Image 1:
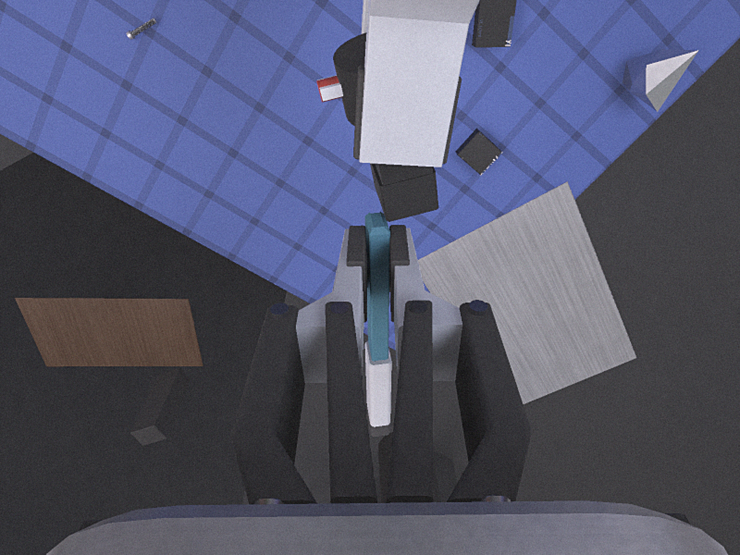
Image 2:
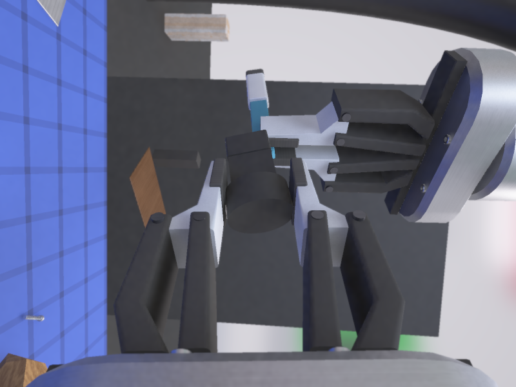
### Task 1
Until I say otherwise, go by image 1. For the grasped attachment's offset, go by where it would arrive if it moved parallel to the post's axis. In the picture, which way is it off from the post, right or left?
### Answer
right

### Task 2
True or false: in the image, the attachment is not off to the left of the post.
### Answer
True

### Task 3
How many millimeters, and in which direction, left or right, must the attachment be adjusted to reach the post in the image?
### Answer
9 mm, left

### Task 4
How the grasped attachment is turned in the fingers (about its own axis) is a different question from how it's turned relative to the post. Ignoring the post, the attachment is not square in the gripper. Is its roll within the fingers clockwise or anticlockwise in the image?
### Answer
Anticlockwise

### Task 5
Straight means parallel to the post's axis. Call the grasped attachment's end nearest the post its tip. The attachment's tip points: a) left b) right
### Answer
b

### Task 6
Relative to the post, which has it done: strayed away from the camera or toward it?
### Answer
away

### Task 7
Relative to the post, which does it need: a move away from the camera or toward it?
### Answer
toward

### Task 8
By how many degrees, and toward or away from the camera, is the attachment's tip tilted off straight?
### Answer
6 degrees, away from the camera.

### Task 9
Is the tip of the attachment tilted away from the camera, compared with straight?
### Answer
Yes
